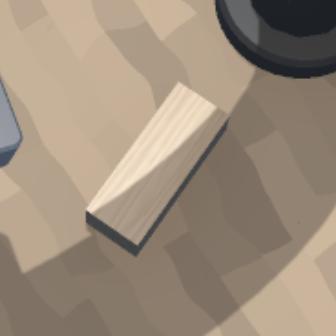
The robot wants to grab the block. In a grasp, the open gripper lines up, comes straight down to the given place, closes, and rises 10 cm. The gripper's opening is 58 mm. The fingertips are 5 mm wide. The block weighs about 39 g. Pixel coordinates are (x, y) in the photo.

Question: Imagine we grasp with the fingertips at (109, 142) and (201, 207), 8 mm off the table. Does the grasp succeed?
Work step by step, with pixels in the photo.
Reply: Way in: clear.
The fingers overlap it by 16 mm from their tips.
Width at the pads: 31 mm
Once gripped, the pads press on it head-on.
Weight: about 39 g
Center of mass: (157, 169), 2 mm horizontally from the middle of where it's gripped
The pads can hold that.
Answer: Yes.
